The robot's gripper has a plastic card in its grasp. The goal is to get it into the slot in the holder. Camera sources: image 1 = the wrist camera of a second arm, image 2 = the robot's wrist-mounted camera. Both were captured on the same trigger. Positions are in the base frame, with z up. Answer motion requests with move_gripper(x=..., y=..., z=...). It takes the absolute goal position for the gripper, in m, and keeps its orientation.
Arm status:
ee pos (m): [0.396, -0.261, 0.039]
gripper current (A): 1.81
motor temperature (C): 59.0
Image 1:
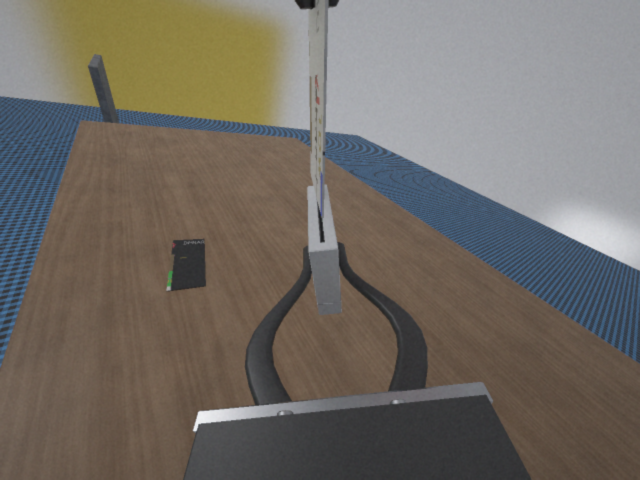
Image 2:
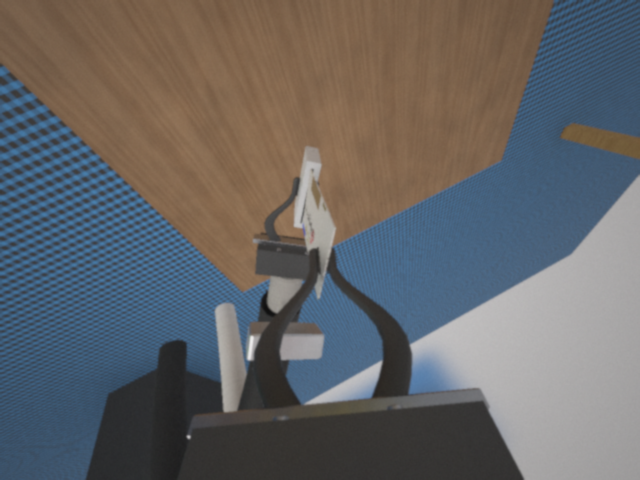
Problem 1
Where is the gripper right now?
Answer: [0.396, -0.261, 0.039]
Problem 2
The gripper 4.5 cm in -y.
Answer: move_gripper(x=0.396, y=-0.306, z=0.039)
